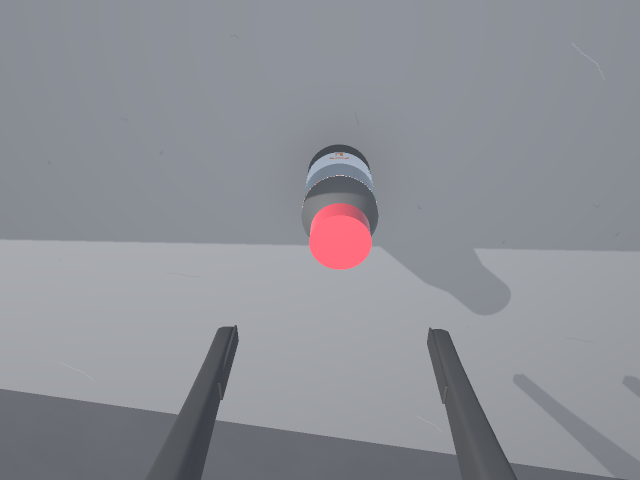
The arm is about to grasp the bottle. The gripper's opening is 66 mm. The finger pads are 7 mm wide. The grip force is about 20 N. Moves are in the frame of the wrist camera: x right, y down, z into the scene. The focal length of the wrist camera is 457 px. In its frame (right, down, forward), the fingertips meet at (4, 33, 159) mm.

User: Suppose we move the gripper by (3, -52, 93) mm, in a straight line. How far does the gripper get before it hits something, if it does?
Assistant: All the way
